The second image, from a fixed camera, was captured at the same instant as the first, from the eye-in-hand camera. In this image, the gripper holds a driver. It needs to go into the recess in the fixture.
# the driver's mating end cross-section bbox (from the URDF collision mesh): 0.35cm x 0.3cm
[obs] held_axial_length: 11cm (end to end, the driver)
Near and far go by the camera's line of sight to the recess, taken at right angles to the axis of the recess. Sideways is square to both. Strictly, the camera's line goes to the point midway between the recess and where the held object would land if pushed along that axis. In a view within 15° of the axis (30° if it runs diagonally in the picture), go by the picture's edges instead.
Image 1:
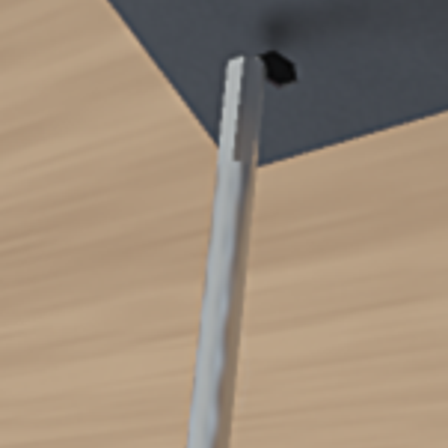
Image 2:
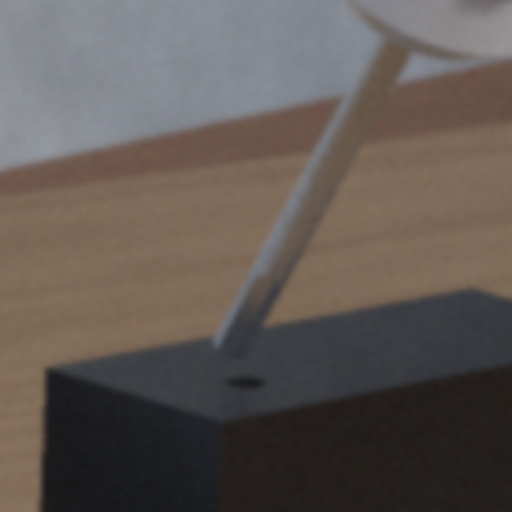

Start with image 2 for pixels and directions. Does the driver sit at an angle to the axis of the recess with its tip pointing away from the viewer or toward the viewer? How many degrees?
away, 22°

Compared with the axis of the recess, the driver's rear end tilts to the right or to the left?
right

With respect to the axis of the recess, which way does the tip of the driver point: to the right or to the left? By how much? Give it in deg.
left, 21°

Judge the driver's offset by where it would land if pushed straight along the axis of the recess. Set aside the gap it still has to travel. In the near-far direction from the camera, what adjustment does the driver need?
Move it nearer the camera.

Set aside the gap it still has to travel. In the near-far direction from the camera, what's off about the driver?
It's too far from the camera.

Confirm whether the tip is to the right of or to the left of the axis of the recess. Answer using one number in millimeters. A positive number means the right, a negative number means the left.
-1.9

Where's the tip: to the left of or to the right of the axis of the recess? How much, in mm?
left, 1.9 mm
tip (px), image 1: (247, 63)
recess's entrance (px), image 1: (276, 69)
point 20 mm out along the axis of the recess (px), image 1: (172, 216)
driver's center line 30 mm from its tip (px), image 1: (213, 396)
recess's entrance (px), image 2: (246, 382)
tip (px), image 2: (228, 350)
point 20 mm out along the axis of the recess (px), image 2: (257, 176)
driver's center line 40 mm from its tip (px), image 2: (406, 22)
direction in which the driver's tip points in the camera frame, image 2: [-0.31, 0.75, 0.58]
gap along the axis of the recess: 2.5 mm
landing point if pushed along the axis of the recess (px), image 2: (227, 376)
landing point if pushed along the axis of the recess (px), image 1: (259, 46)

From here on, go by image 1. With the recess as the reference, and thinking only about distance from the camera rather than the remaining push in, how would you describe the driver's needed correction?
Further from the camera

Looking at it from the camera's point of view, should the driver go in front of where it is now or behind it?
behind

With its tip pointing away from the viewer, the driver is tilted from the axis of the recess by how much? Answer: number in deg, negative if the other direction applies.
-13

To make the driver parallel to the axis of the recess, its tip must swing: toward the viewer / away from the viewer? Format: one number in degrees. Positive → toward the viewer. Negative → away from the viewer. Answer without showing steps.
-13
